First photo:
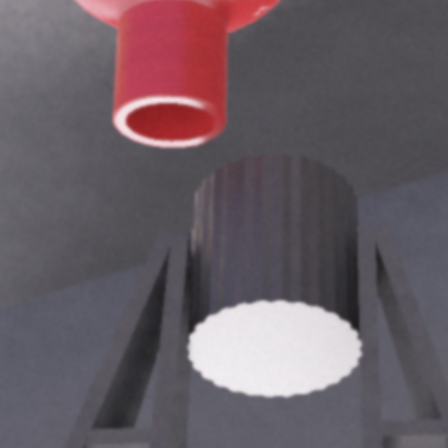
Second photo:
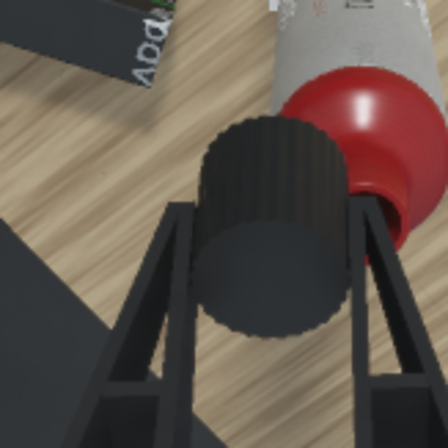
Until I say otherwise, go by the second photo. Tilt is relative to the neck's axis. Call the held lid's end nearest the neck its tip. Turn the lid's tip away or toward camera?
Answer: away
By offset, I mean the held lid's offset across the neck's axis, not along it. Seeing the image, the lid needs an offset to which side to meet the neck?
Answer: The right
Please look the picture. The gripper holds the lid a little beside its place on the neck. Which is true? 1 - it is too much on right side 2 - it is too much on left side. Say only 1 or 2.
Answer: 2
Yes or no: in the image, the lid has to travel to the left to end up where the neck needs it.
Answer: No
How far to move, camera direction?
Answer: 8 mm away from the camera.
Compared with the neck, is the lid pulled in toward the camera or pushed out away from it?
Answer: Pulled in
